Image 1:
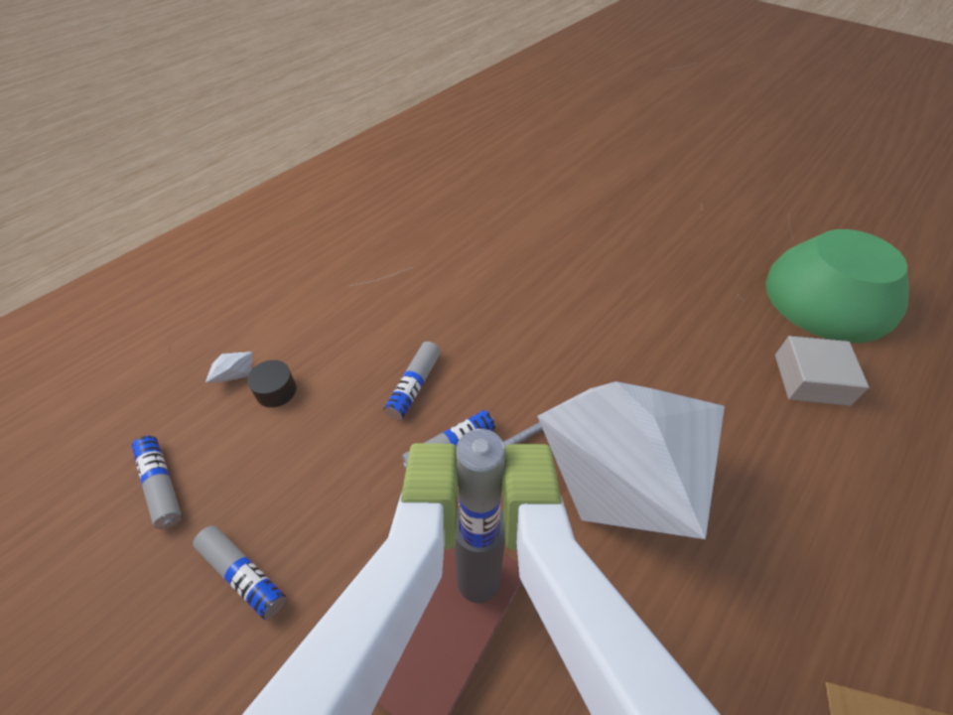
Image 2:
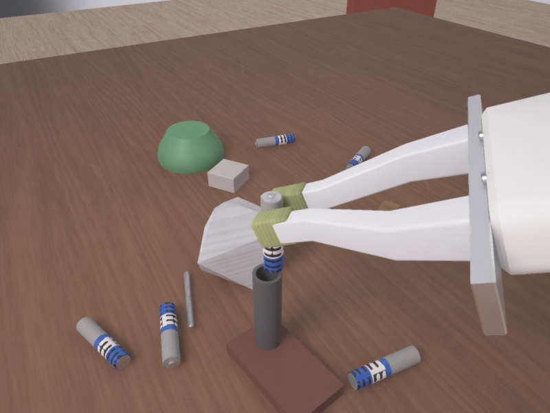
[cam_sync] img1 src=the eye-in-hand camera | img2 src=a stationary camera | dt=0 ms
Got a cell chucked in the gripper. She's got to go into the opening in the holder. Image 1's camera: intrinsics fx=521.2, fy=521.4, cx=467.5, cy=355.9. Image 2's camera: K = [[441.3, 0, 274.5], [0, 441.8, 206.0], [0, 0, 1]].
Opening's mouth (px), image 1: [479, 524]
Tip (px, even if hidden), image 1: [479, 529]
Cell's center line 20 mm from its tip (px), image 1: [479, 498]
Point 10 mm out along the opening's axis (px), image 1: [480, 510]
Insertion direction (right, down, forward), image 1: [0.01, 0.63, 0.78]
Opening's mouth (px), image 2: [267, 273]
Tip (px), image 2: [273, 266]
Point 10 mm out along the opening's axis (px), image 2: [266, 259]
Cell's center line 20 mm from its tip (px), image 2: [272, 236]
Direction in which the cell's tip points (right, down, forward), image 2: [0.02, 0.82, 0.57]
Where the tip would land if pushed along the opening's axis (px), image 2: [273, 275]
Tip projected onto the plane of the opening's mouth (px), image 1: [479, 537]
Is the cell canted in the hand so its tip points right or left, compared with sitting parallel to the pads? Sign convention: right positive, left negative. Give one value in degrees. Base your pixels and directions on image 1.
0
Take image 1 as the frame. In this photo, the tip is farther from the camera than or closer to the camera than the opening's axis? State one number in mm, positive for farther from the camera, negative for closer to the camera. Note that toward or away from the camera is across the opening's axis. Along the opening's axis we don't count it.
-4
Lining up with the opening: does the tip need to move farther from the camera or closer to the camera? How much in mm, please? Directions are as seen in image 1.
4 mm farther
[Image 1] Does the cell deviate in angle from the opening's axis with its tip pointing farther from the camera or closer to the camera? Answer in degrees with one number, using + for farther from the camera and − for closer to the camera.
-1
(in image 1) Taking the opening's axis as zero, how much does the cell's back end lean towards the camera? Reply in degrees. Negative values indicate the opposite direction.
-1
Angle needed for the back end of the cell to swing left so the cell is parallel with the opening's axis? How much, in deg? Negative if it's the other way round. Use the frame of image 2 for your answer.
-1
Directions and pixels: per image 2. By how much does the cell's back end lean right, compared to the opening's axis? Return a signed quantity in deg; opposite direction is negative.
-1
